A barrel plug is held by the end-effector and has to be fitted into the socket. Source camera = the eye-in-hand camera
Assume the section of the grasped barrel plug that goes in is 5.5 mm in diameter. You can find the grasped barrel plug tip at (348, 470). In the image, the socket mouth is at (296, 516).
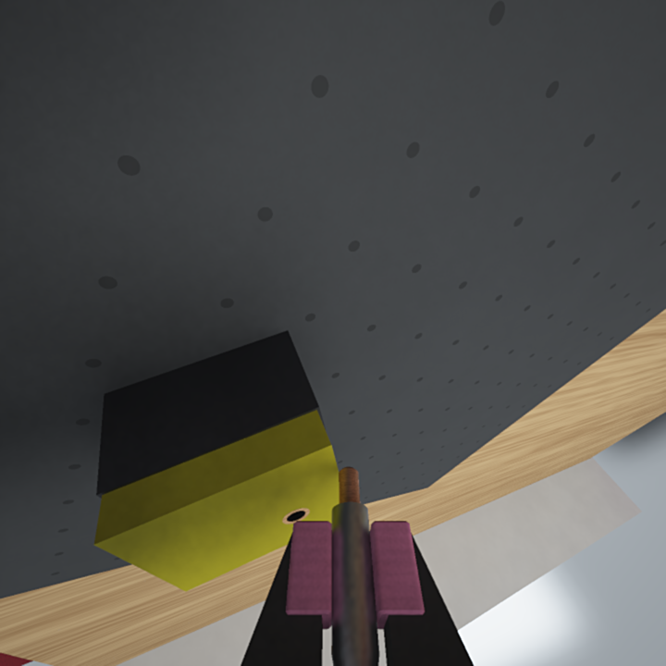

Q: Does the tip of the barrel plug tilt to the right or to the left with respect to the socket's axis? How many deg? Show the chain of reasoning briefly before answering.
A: Tip at (348, 470)
30 mm back along its center line: (353, 603)
If it were straight, that would be at (401, 593)
The difference has a component of 48.9 px to the left
At about 4.76 px/mm, that's 48.9 / 4.76 = 10.3 mm
Its tail end leans asin(10.3 / 30) = 20° that way, so its tip points to the right
=> Right, 20 degrees
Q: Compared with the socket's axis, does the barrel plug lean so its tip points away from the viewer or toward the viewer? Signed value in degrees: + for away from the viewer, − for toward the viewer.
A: 4
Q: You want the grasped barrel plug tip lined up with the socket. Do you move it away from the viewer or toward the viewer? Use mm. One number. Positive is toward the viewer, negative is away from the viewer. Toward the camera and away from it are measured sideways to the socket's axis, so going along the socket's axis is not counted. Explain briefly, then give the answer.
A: Tip at (348, 470), socket at (296, 516)
Gap along the axis ≈ 2.0 mm
Pushed straight in, it lands at (345, 464)
Its miss has a component of 28.0 px toward the viewer
Scale that way ≈ 1.5 px/mm
Offset = 28.0 / 1.5 = 18.7 mm
=> -18.7
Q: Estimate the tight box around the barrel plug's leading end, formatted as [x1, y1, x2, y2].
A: [341, 466, 355, 474]
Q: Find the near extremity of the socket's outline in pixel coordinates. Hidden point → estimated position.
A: (294, 512)
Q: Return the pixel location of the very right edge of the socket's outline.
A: (305, 511)
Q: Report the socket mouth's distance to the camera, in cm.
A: 12.0 cm
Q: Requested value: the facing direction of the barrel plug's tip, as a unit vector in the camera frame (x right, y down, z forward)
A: [0.00, -0.61, 0.79]
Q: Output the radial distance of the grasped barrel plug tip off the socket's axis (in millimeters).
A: 26.4 mm
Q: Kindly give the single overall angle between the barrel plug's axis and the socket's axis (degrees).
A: 20 degrees
